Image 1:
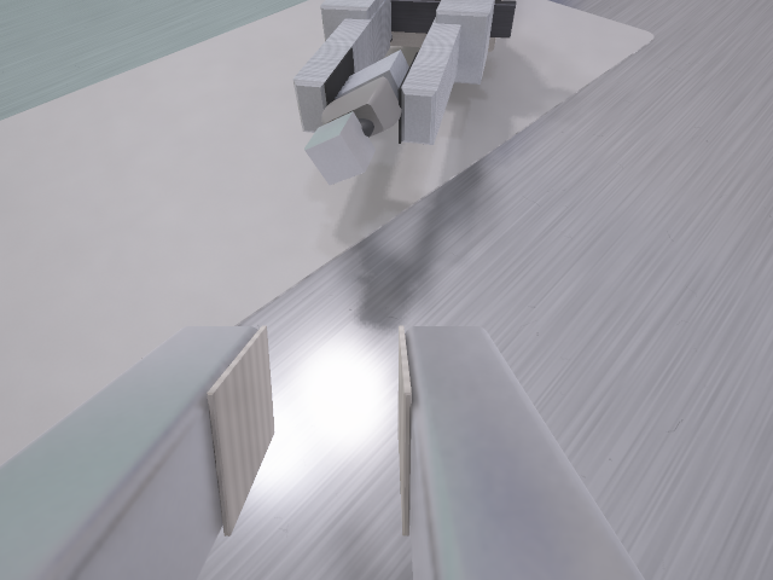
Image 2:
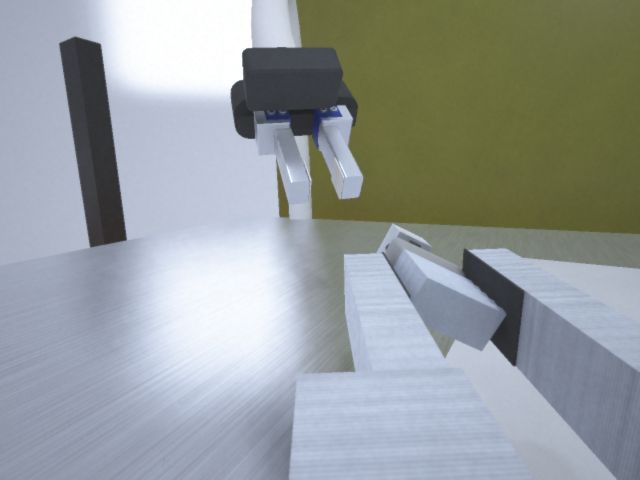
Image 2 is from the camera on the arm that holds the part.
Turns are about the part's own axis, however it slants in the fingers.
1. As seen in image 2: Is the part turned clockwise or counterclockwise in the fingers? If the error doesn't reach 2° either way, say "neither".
Clockwise

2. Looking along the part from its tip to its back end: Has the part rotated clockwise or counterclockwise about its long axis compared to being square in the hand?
Counterclockwise

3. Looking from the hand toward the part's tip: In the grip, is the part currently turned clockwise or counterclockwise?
Clockwise

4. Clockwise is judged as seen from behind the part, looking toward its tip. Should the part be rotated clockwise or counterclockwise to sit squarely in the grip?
Counterclockwise
